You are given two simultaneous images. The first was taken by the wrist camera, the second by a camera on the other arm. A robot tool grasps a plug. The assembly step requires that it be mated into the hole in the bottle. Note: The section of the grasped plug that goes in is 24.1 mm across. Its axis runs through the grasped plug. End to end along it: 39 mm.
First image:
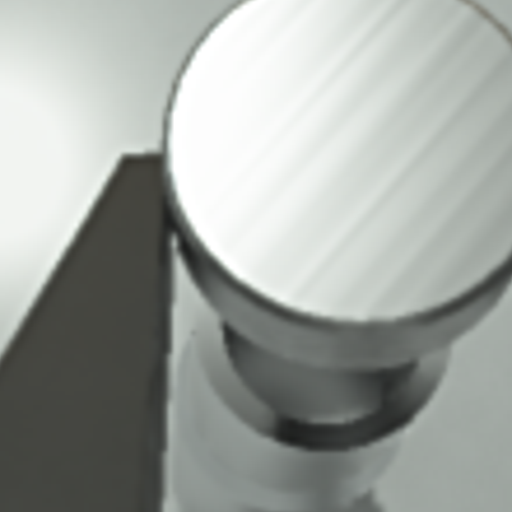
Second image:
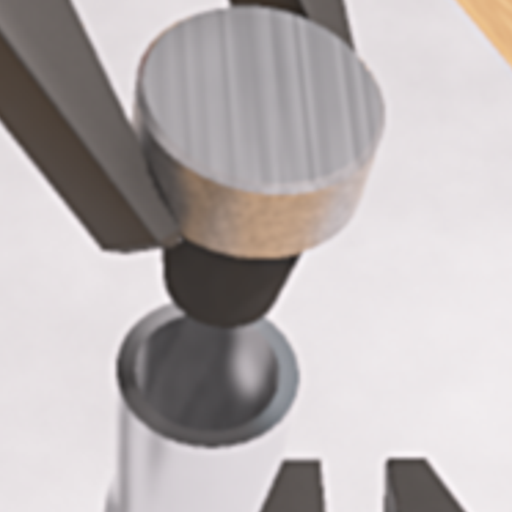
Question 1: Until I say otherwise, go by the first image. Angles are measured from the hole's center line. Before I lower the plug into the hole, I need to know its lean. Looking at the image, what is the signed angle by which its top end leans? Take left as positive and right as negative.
3°
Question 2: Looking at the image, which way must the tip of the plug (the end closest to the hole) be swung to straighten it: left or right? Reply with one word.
left
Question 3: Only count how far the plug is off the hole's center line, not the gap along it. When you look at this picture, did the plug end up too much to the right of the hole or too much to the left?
left
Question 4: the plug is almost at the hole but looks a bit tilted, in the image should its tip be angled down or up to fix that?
its tip should be angled up.
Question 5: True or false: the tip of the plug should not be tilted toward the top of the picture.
False
